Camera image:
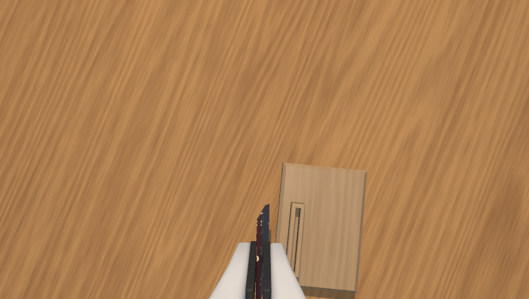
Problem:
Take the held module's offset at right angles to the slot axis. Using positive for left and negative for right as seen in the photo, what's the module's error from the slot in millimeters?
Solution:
+12.3 mm
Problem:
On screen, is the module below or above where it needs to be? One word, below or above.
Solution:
above
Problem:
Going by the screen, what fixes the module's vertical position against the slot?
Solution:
Bring it lower
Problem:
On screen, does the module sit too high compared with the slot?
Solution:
Yes
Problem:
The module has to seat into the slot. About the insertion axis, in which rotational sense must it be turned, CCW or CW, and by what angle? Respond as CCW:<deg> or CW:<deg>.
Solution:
CW:5
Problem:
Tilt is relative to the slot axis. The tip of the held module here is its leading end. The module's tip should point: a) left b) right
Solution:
a
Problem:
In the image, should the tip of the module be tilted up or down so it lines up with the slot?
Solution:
down
